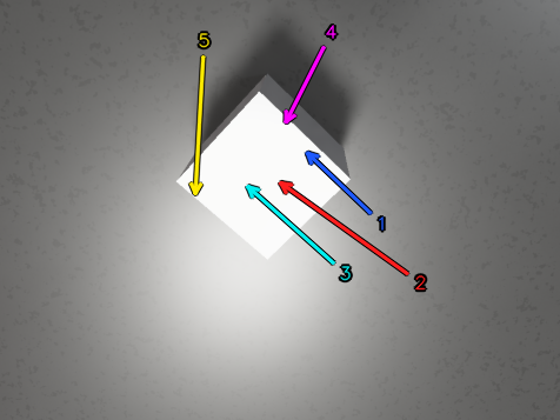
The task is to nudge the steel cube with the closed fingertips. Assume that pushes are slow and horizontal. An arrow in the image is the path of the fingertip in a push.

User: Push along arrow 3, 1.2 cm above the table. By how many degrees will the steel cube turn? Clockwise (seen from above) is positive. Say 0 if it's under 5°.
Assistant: 36
